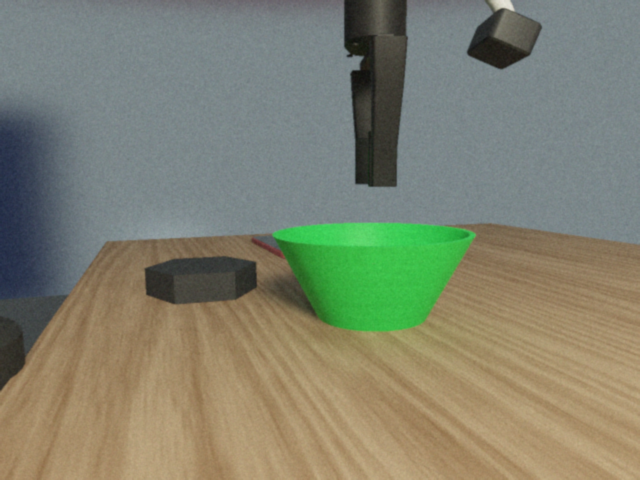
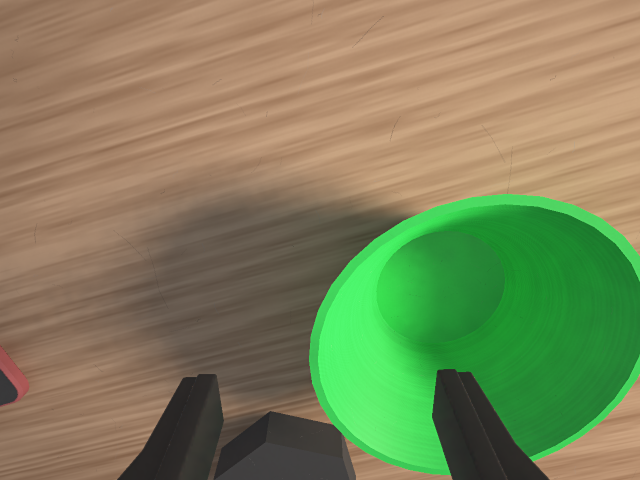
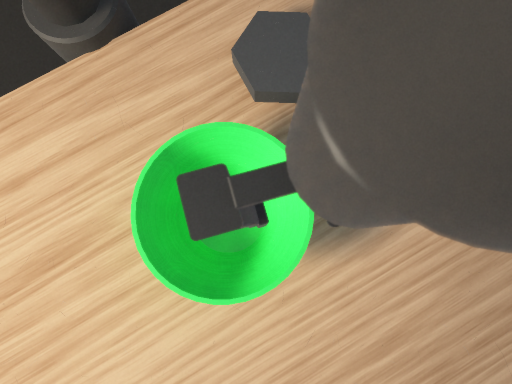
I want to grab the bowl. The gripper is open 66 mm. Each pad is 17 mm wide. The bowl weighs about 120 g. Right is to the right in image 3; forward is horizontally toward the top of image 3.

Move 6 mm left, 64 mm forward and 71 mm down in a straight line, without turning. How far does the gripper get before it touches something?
About 63 mm
